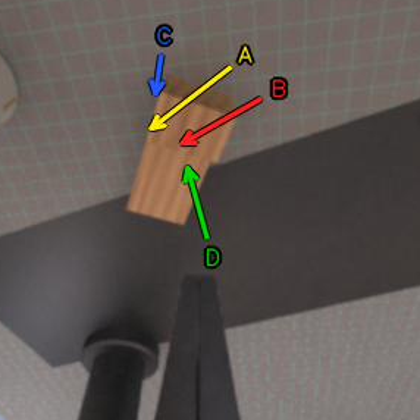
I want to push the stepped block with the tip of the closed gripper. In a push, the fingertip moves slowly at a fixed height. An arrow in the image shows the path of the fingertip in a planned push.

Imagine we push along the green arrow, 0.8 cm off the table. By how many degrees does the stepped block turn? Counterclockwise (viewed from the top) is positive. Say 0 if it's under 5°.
-20
